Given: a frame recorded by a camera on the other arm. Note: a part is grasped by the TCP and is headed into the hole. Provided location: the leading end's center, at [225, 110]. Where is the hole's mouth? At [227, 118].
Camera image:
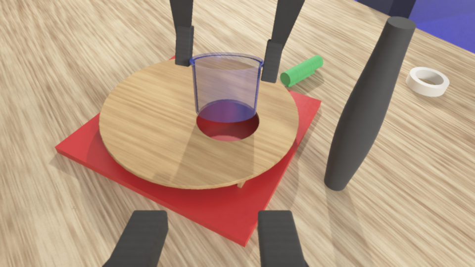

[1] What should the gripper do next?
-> Swing the part's back end 17.8° to the near side, pivoting on its leading end. Shift the part 1.8 mm right. Then slide it straight in.
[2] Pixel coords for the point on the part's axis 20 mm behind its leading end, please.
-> [226, 84]
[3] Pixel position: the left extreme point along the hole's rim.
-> [196, 117]
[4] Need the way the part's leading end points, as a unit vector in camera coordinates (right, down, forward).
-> [-0.03, 0.90, 0.44]
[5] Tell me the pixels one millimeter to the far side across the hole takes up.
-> 0.9
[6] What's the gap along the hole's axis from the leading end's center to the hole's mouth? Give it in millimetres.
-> 9.9 mm
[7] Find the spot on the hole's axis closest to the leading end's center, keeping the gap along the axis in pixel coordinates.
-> [228, 109]
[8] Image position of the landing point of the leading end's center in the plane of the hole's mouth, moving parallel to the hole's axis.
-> [225, 119]
